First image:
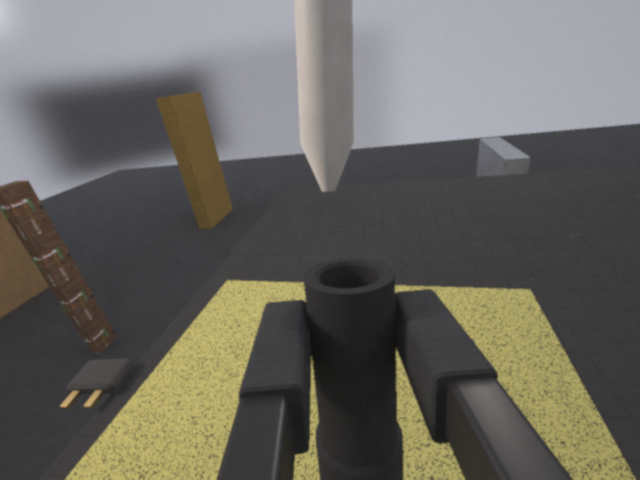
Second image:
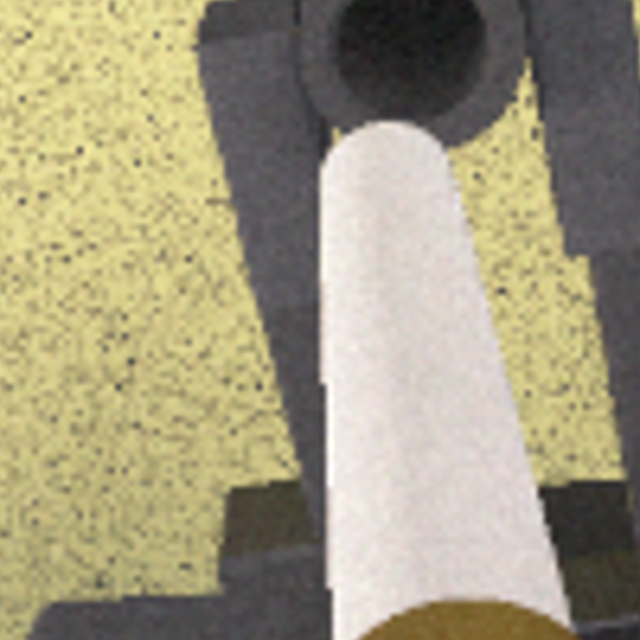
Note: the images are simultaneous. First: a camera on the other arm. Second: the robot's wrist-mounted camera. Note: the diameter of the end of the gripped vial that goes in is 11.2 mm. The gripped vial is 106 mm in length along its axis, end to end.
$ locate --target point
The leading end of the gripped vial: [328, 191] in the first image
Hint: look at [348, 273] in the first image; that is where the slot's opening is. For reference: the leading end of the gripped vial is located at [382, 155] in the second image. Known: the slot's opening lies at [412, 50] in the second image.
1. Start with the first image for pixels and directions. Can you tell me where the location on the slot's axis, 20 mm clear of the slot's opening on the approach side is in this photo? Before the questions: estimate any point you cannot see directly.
[343, 190]
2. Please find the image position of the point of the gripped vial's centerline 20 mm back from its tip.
[325, 91]
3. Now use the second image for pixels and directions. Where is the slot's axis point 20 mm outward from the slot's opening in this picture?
[416, 123]
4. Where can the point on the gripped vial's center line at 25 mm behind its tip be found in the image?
[395, 246]
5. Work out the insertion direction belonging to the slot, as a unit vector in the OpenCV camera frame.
[0.02, -0.38, 0.93]
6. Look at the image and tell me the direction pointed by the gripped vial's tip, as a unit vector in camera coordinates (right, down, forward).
[-0.01, -0.29, 0.96]
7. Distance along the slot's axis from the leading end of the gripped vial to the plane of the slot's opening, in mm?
20 mm
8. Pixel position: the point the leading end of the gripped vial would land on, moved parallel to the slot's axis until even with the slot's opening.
[381, 77]
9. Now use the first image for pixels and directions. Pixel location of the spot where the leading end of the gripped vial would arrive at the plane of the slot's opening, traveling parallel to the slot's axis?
[335, 278]
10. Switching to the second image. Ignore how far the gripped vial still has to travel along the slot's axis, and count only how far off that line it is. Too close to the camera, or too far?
Too far.
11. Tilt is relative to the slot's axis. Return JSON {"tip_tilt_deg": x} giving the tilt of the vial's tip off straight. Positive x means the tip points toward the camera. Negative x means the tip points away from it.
{"tip_tilt_deg": -5}
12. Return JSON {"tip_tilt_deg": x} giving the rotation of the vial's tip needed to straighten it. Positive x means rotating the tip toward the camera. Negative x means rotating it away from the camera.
{"tip_tilt_deg": 5}
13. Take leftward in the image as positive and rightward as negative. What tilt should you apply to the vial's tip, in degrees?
-2°
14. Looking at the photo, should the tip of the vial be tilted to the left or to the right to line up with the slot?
To the right.
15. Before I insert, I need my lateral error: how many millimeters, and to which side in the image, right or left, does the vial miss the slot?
3 mm, left
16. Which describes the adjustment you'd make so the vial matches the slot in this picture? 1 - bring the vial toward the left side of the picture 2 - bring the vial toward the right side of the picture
2
